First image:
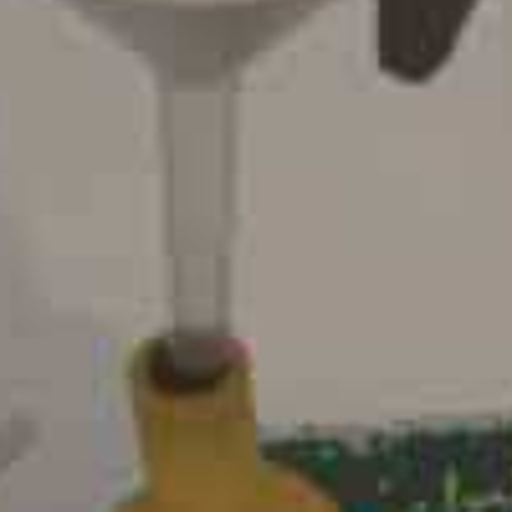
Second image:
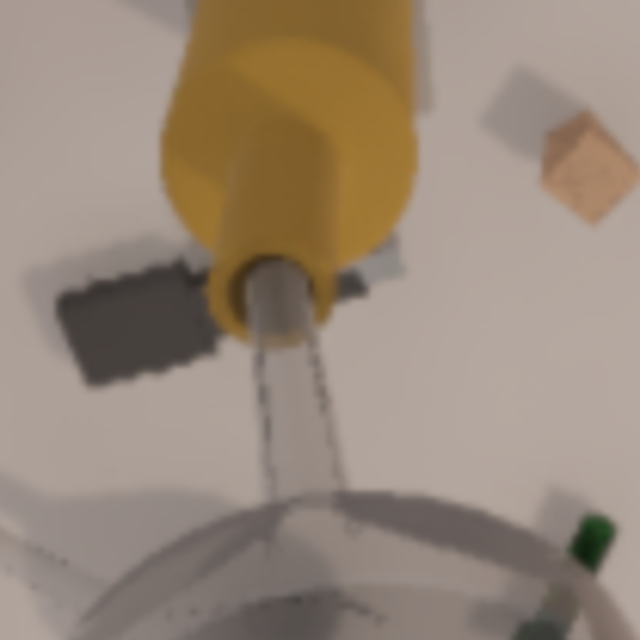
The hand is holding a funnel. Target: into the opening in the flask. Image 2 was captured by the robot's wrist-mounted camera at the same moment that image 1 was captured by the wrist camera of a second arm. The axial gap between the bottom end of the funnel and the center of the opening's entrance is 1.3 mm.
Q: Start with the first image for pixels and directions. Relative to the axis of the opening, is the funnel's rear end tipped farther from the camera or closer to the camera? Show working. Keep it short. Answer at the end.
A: If it were straight, the funnel would be seen about 43° from end-on
It's seen about 39° from end-on
Its rear end leans 43 - 39 = 4° closer to the camera, so its tip points farther from the camera
Answer: closer
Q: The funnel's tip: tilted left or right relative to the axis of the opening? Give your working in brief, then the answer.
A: Tip at (199, 352)
50 mm back along its center line: (198, 59)
If it were straight, that would be at (153, 38)
The difference has a component of 41.5 px right
At about 9.51 px/mm, that's 41.5 / 9.51 = 4.4 mm
Its rear end leans asin(4.4 / 50) = 5° that way, so its tip points left
Answer: left
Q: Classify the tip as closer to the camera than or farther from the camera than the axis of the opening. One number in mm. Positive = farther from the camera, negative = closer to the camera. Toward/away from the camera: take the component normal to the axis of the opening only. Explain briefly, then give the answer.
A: The first image: tip at (199, 352), opening at (188, 365)
The second image: tip at (276, 288), opening at (271, 295)
Let g be the gap along the axis, d the offset away from the first image's camera, and s the offset to the right in the first image
s ≈ 1.6 mm
In the first image it looks 1.3 mm out along the axis: 0.68 g + 0.73 d = 1.3
In the second image it looks -0.9 mm out along the axis: 0.46 g - 0.57 d - 0.68 s = -0.9
Solving: g = 1.2 mm, d = 0.6 mm
Answer: +0.6
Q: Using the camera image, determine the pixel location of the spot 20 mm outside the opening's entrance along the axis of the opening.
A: (170, 251)
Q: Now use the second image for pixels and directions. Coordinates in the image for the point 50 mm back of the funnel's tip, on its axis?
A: (314, 541)
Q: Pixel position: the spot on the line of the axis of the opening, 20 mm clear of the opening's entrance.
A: (260, 382)
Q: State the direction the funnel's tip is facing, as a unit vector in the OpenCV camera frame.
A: [-0.04, -0.39, 0.92]
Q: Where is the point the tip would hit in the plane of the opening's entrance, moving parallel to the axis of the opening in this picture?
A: (277, 283)
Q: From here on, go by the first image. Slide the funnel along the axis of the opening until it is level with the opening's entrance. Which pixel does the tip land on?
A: (200, 359)
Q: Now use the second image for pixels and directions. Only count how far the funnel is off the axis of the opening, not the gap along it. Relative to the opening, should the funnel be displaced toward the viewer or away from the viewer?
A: Away from the viewer
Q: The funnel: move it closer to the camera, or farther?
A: Farther
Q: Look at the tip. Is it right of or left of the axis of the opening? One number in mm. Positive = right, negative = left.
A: +0.6
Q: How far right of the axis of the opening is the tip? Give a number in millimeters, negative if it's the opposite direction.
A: +0.6
